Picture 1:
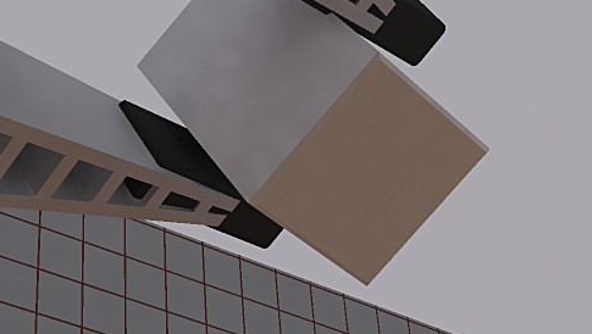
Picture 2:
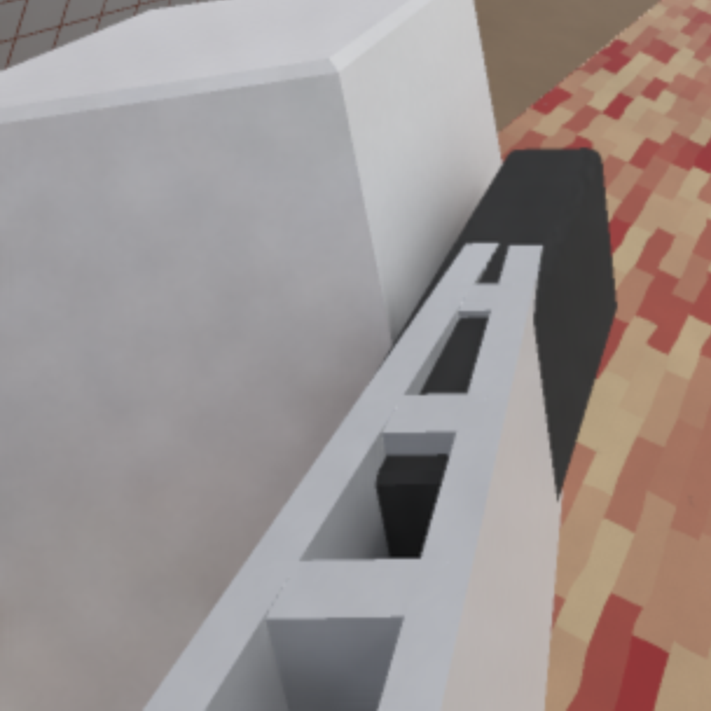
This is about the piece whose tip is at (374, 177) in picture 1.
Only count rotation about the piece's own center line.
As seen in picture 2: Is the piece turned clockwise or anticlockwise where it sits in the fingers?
Anticlockwise
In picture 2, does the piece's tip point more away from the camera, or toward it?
Away
